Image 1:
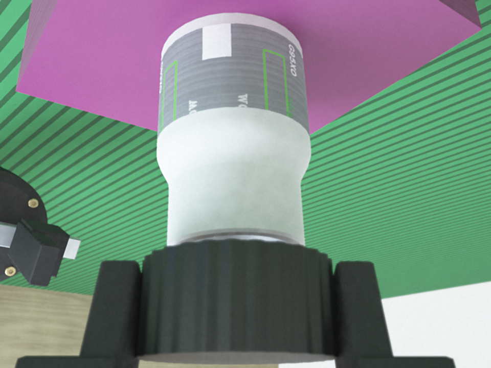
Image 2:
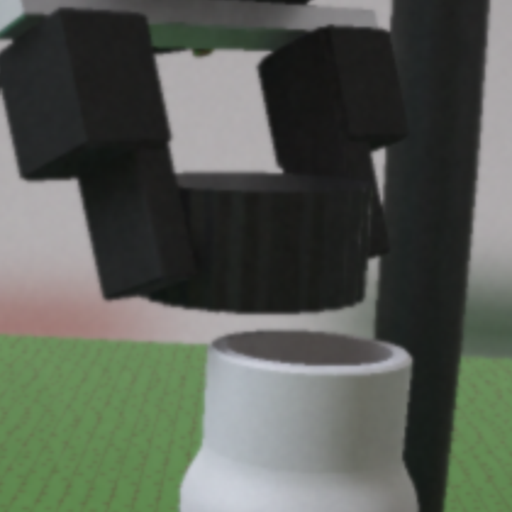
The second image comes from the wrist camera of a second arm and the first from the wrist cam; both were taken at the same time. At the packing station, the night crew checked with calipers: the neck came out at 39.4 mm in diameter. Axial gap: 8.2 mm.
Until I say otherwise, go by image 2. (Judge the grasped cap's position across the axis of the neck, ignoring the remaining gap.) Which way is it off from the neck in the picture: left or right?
Left
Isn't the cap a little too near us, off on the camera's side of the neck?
No
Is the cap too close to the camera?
No.
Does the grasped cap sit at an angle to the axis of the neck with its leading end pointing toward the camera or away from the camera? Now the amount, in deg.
1° away
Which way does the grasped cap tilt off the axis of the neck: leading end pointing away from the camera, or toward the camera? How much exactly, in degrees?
1° away
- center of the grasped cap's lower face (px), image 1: (237, 265)
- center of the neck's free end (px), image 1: (236, 251)
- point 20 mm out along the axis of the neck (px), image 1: (237, 323)
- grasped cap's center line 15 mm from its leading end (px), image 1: (237, 327)
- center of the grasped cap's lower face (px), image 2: (249, 293)
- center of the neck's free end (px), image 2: (309, 348)
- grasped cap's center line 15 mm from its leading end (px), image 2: (252, 217)
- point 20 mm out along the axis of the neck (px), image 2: (317, 243)
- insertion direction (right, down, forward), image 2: [-0.04, 0.95, 0.31]
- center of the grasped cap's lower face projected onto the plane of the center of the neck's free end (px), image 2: (247, 333)
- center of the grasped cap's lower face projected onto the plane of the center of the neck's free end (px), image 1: (237, 233)
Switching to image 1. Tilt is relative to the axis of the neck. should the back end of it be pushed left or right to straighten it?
right
